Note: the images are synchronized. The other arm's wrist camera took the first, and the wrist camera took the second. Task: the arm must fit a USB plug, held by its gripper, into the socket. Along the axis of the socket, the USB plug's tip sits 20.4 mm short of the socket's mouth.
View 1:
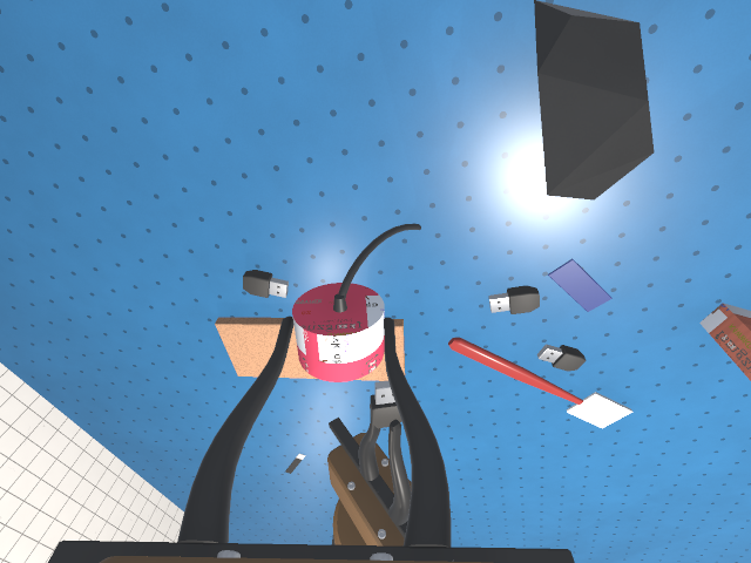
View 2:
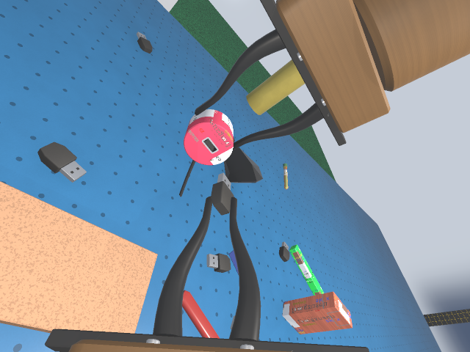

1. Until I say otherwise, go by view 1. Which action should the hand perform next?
Tilt the USB plug's rear end 3.6 degrees toward the camera, pivoting on its leading end. Twist it 5.2 degrees counterclockwise, as seen from its rear end. Shift the USB plug 20.6 mm left. Then guide it straight in.

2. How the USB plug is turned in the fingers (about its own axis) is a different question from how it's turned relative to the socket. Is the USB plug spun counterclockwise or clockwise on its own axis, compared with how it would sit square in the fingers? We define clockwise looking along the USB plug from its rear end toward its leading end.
counterclockwise
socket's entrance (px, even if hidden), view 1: (343, 353)
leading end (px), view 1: (387, 383)
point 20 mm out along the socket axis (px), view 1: (345, 384)
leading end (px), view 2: (224, 178)
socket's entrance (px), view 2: (210, 145)
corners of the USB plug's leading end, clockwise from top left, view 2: (218, 174), (223, 172), (231, 183), (225, 185)
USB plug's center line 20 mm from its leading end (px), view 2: (222, 197)
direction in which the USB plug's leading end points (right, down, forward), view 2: [0.06, -0.63, 0.77]
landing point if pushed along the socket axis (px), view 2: (225, 163)
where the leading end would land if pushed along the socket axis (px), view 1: (388, 351)
